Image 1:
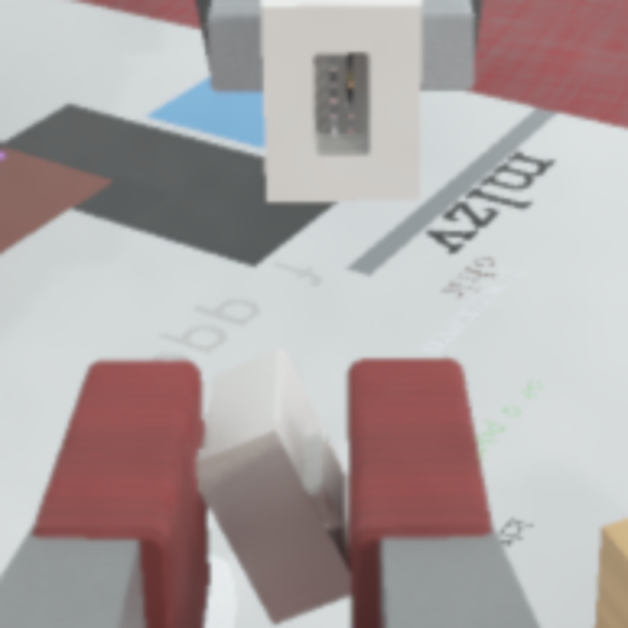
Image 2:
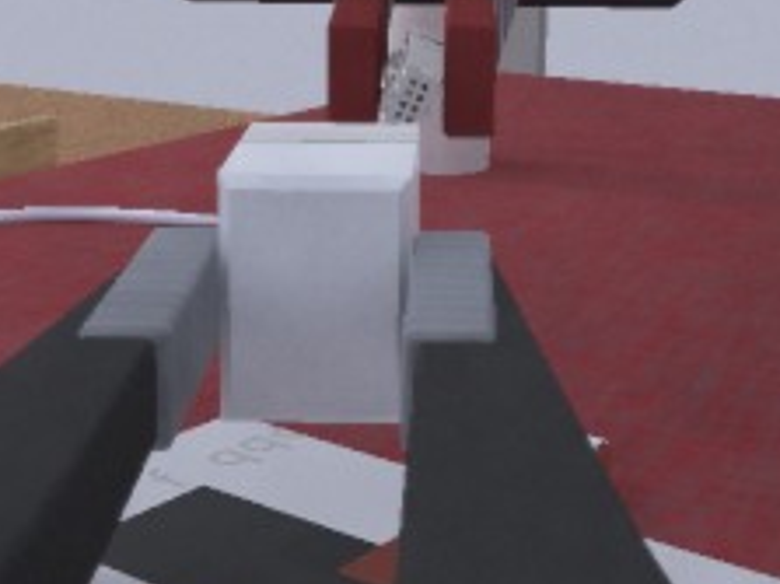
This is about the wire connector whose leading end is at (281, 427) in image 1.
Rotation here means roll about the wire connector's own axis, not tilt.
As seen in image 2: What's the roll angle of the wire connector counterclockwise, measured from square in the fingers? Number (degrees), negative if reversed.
-24
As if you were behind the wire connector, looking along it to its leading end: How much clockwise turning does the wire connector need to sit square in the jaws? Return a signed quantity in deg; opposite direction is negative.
24
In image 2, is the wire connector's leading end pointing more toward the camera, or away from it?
Toward
